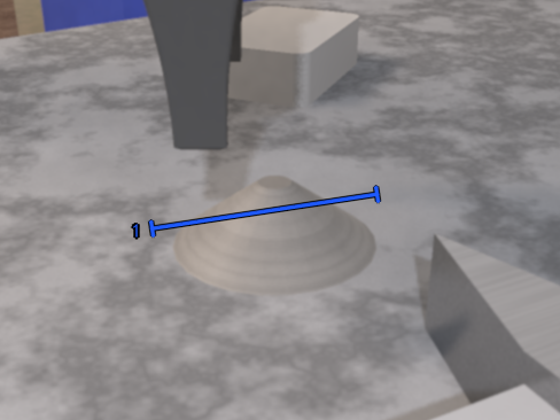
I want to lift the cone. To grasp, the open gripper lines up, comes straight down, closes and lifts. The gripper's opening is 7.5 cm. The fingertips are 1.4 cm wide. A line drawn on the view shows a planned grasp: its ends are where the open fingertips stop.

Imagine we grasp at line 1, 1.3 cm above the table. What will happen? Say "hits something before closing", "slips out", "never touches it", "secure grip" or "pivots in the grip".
slips out
